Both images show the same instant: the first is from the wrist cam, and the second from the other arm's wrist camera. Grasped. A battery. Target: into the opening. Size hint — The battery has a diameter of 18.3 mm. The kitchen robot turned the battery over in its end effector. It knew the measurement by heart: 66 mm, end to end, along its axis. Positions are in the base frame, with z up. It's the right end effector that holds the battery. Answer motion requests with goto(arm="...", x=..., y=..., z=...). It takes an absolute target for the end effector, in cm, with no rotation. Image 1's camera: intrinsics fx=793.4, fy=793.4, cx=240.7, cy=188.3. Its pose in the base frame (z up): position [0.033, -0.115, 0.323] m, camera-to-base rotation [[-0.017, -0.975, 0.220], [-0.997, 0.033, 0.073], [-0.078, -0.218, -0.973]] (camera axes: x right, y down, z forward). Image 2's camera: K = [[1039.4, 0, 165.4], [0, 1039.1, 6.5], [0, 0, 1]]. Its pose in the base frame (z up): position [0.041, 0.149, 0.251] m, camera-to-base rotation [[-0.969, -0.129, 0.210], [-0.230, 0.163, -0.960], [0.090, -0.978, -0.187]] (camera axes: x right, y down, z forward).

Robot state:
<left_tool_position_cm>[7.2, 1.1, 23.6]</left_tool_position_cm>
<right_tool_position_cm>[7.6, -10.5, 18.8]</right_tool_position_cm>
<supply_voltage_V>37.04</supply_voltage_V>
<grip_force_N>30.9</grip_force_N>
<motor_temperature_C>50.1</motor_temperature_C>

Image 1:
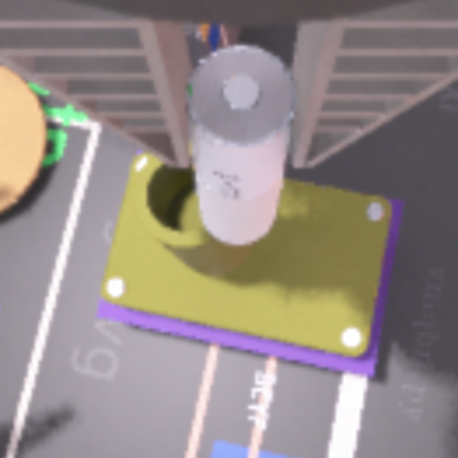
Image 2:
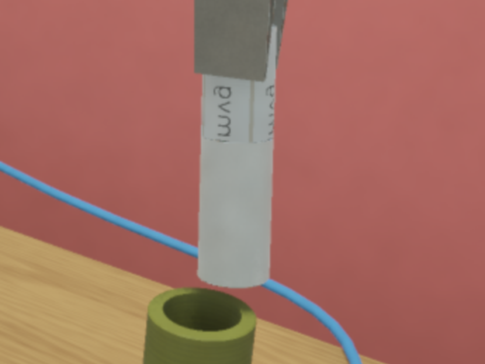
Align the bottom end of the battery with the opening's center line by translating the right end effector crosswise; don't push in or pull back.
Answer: goto(arm="right", x=8.1, y=-9.1, z=18.8)
